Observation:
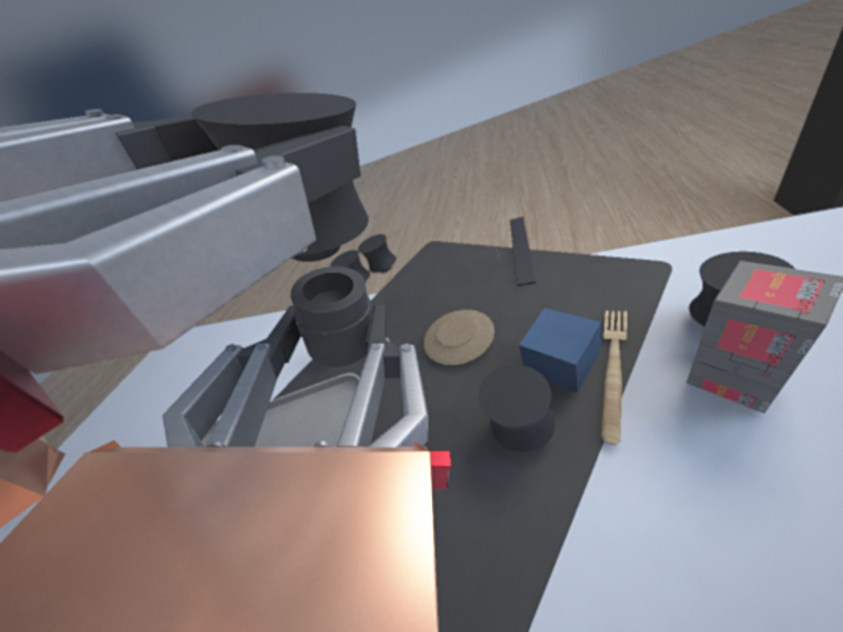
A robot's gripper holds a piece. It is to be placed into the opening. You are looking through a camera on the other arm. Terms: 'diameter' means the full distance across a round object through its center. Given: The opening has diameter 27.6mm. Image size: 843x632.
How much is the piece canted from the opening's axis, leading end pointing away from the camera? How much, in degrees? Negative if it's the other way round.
0
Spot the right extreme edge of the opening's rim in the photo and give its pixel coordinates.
(353,281)
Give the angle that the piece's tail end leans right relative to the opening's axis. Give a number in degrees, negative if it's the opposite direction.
0
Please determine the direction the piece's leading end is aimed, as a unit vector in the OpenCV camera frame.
[0.00, 0.73, 0.69]
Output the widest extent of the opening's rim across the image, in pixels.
52 px
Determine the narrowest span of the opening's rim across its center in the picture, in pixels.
30 px
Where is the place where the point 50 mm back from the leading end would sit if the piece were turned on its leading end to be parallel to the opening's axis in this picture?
(284,128)
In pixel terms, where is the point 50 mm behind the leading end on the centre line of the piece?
(284,128)
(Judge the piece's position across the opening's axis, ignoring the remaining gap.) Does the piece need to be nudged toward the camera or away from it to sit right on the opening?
Away from it
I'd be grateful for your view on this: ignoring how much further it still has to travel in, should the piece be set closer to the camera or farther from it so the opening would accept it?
farther
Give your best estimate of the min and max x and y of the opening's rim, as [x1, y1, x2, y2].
[302, 272, 353, 303]
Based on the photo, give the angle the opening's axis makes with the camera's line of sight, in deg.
53°
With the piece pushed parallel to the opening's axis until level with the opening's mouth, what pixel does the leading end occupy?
(325,290)
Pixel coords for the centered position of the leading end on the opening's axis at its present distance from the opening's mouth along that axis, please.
(317,244)
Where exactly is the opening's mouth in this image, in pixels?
(328,287)
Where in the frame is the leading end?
(314,247)
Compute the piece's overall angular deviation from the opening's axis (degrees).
0°
